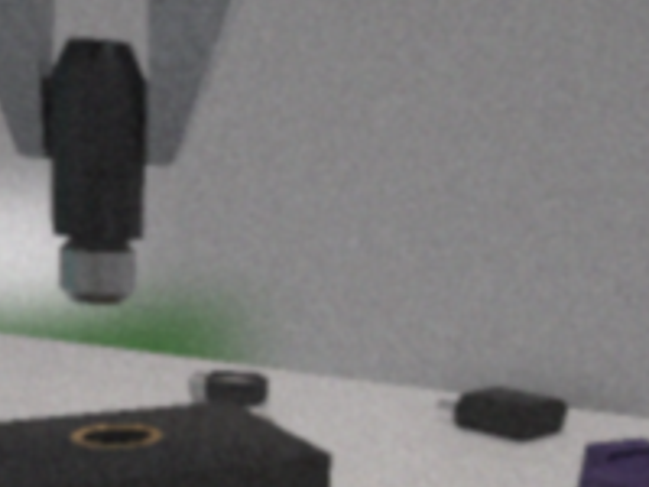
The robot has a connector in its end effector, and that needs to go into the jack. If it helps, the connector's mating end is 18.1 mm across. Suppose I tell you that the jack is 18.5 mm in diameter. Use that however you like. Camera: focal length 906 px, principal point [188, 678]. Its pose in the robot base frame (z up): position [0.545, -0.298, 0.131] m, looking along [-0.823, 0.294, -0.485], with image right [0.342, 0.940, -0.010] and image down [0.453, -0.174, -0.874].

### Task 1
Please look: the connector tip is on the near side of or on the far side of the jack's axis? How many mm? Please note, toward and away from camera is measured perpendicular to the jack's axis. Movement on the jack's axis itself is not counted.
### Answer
Can't tell exactly from this view: probably between 13.0 mm to the near side and 1.0 mm to the far side. I'd look again from closer, or from another side.
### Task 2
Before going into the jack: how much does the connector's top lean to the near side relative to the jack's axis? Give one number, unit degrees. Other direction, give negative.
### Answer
1.2
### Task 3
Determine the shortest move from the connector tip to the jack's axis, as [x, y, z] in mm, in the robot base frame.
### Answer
[-0.1, 3.2, 0.0]
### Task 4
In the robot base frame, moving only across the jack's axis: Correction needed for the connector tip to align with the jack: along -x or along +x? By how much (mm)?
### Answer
Unclear from this view: probably between 6.0 mm -x and 5.0 mm +x. I'd look again from closer, or from another side.
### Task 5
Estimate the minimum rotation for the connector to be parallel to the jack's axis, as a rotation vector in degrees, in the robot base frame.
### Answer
[3, -2, 0]
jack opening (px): [116, 435]
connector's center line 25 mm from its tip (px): [98, 182]
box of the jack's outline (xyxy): [81, 426, 152, 444]
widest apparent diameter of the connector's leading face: 53 px
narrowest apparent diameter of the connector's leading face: 7 px
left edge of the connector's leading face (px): [70, 299]
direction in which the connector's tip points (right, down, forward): [-0.06, 0.87, 0.50]
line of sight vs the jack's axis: 76.1°
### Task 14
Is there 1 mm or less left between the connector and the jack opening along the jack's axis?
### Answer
no
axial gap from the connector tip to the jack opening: 32.4 mm
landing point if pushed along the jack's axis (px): [104, 436]
